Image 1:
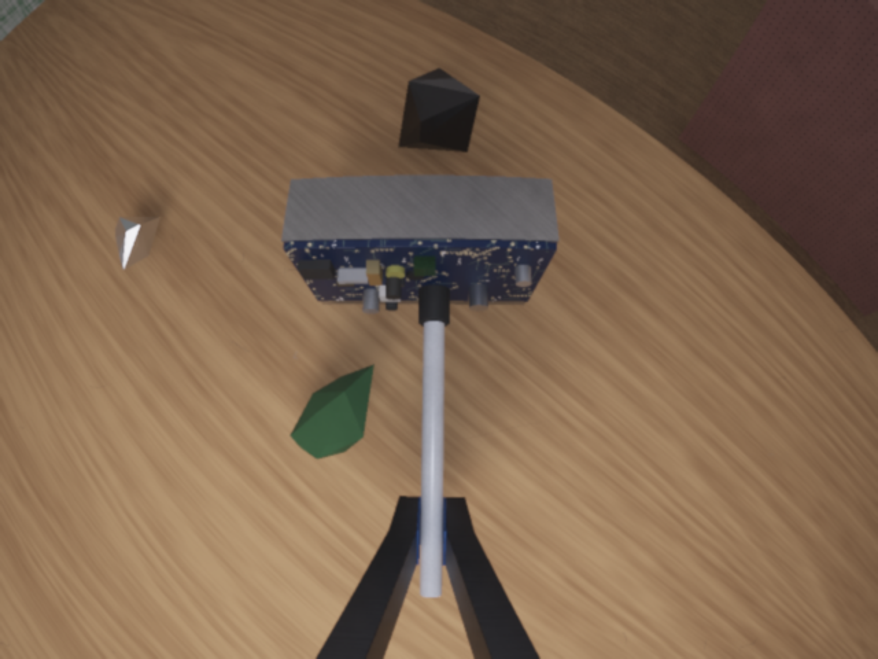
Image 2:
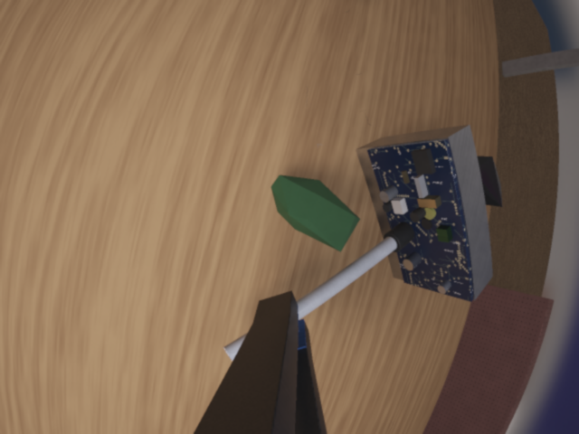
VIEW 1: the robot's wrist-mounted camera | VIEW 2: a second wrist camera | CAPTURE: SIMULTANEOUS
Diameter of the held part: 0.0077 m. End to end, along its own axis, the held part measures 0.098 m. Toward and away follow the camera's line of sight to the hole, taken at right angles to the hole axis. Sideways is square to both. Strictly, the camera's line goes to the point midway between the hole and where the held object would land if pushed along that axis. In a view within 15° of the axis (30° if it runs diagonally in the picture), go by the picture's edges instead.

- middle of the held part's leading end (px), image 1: (434,324)
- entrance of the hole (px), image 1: (434,323)
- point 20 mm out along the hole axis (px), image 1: (433,377)
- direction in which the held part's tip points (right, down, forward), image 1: [0.01, -0.97, 0.26]
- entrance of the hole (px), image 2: (391,243)
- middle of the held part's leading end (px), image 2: (391,243)
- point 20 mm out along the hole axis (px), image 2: (366,262)
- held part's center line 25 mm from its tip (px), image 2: (358,267)
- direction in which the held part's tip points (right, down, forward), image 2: [0.80, -0.44, 0.40]
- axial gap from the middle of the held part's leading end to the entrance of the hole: 0.2 mm
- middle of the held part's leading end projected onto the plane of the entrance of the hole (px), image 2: (391,242)
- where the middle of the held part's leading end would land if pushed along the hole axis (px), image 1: (434,323)
